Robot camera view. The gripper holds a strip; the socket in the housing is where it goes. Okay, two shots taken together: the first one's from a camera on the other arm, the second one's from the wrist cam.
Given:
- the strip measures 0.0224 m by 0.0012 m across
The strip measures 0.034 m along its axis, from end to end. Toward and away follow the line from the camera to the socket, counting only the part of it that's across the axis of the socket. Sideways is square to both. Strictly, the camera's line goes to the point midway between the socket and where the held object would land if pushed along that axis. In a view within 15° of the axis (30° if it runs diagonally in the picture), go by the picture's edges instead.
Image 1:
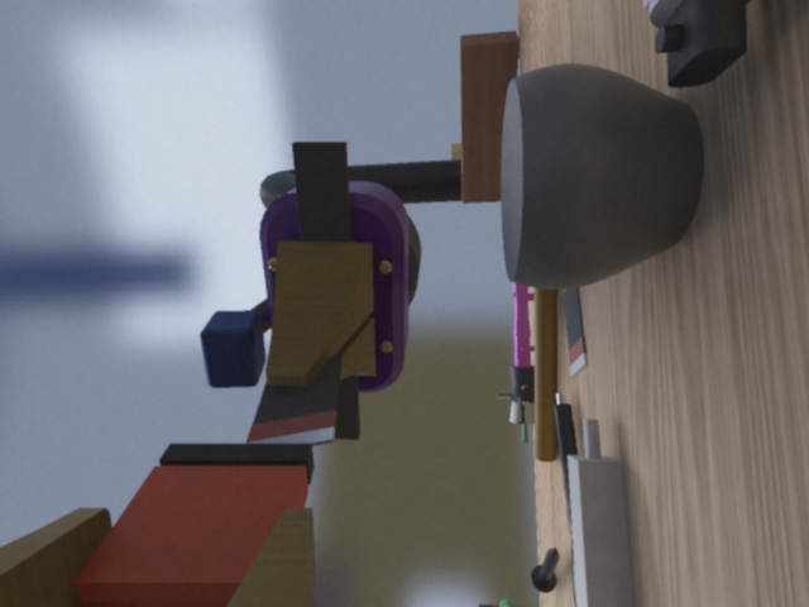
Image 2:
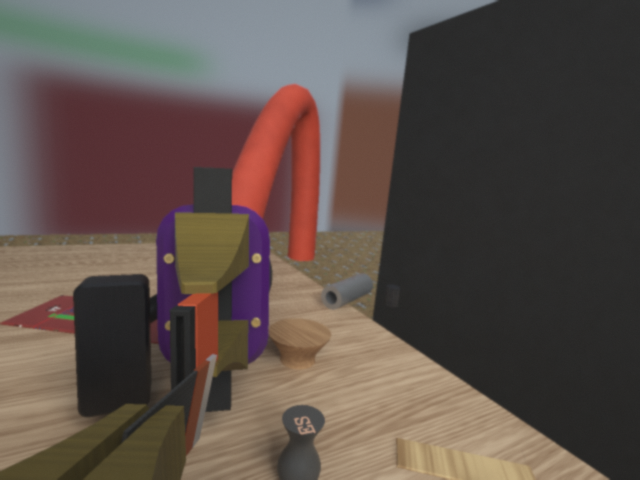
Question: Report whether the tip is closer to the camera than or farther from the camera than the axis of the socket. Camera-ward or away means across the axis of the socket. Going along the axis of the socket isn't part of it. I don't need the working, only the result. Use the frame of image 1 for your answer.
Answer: Farther

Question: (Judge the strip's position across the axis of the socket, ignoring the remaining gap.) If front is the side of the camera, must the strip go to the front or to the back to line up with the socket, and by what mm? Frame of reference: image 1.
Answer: To the front, 11.0 mm.

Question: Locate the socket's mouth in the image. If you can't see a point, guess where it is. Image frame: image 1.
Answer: (244, 453)

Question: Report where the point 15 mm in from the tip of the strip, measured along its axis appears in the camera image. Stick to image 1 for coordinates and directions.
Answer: (296, 405)

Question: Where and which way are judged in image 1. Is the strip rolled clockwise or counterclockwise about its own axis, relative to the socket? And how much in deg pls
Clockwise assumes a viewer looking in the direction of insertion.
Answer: 11 degrees clockwise

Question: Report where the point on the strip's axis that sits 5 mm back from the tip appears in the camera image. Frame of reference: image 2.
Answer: (196, 406)

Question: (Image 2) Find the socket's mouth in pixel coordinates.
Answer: (179, 355)

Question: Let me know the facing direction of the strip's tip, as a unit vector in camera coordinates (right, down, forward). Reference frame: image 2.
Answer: [0.12, -0.04, 0.99]

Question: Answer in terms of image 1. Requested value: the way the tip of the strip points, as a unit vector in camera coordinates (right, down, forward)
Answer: [0.05, 0.50, -0.87]

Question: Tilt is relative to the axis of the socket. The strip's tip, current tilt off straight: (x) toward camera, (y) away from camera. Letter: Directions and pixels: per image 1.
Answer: y

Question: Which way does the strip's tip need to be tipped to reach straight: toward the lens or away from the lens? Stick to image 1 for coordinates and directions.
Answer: Toward the lens, by 4°.

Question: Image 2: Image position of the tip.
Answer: (206, 396)

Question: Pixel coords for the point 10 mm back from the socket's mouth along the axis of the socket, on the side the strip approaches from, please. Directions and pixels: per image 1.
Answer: (258, 421)

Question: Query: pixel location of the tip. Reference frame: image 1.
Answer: (287, 448)

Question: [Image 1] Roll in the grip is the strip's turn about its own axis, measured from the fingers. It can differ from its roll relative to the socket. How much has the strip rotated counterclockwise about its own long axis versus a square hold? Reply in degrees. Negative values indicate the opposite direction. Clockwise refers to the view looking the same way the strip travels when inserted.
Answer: -11

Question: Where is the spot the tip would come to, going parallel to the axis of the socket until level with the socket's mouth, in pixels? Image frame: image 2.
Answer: (224, 367)

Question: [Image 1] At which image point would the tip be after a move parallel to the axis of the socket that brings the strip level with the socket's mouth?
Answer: (268, 504)

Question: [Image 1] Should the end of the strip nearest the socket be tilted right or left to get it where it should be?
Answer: left

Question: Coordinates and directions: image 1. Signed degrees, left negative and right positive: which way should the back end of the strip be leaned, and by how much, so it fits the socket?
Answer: +5°

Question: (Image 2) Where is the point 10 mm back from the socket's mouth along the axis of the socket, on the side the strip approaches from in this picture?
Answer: (164, 370)

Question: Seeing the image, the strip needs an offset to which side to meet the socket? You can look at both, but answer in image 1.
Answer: The left

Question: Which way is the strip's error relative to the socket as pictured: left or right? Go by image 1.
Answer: Right
